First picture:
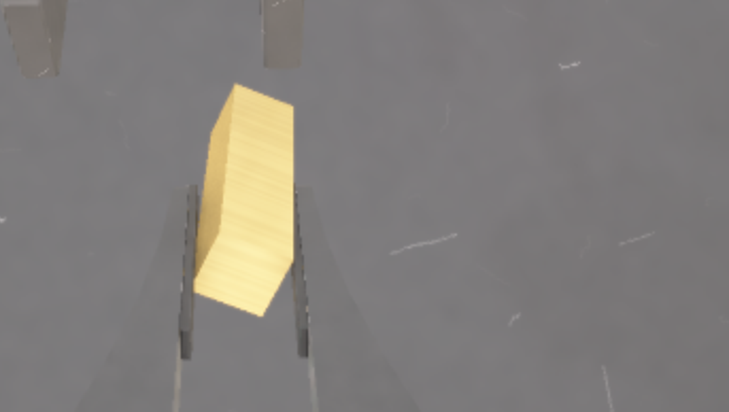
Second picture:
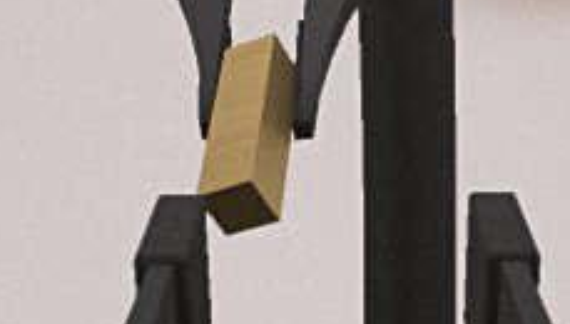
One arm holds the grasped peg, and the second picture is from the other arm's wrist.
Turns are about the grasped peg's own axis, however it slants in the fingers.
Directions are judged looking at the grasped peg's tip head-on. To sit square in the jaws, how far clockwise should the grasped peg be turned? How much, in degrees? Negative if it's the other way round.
23.8
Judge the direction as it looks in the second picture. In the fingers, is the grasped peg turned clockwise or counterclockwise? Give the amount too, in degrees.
Counterclockwise, 23.8°
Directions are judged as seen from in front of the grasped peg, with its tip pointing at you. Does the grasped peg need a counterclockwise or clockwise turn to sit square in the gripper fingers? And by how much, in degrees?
Clockwise, 23.8°
